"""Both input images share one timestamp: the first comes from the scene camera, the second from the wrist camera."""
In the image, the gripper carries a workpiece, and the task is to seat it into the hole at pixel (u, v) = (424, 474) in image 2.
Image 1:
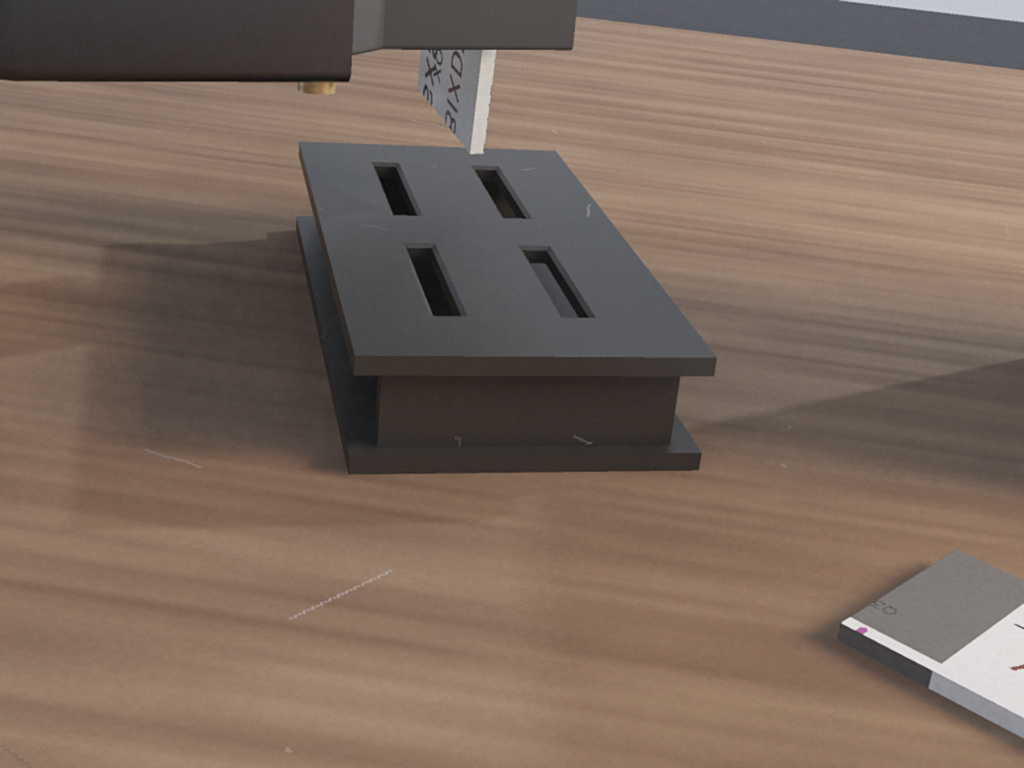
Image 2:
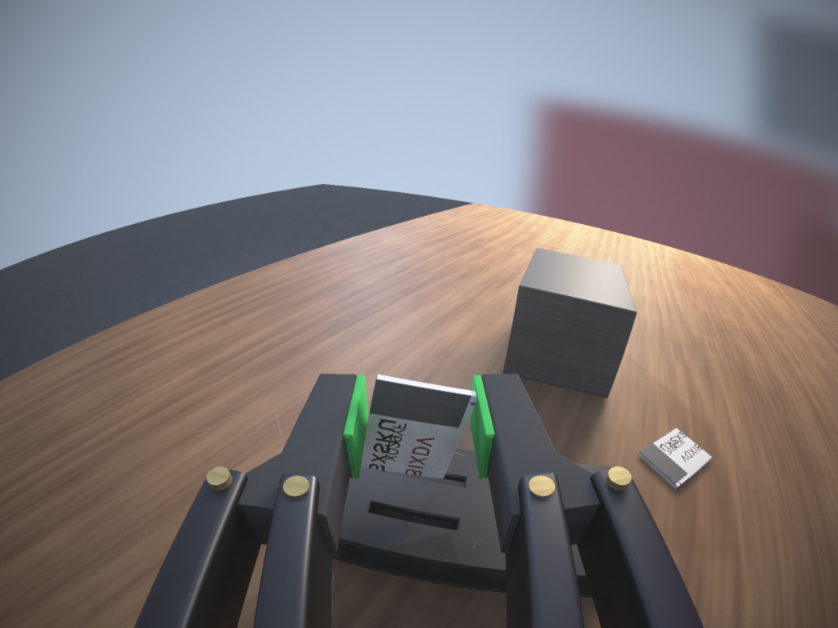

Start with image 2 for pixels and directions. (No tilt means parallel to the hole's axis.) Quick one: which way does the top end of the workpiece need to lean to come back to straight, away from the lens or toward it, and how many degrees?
Away from the lens, 2°
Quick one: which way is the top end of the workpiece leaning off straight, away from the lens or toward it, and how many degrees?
Toward the lens, 2°
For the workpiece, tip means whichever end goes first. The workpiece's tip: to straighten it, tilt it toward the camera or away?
Toward, by 2°.
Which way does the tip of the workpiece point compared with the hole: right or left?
Left
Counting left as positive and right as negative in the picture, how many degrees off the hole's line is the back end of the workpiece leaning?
-9°
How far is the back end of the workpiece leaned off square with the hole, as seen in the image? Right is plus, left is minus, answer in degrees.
9°
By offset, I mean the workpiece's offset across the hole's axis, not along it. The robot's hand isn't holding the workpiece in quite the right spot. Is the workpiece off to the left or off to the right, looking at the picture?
It's off to the left.
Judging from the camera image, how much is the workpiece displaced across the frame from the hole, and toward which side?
6.7 mm toward the left
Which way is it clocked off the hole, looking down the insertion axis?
Counterclockwise
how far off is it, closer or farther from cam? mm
closer, 6.8 mm
